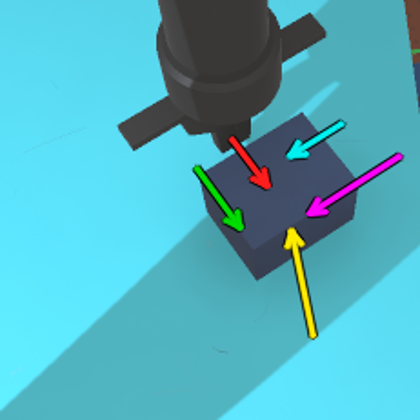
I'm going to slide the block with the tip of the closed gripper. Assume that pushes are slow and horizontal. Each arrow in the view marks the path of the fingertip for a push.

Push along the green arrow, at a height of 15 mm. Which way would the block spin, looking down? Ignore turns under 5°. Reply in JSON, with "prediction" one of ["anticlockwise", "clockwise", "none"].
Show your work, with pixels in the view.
The push goes from (197, 168) to (240, 227).
In the view, it goes mostly down.
The center of mass is at (279, 197). Projected to the push's height, it's at (279, 203).
The push's line passes left of the center of mass.
Pushing down, left of the center of mass, turns it counterclockwise.
Answer: {"prediction": "anticlockwise"}
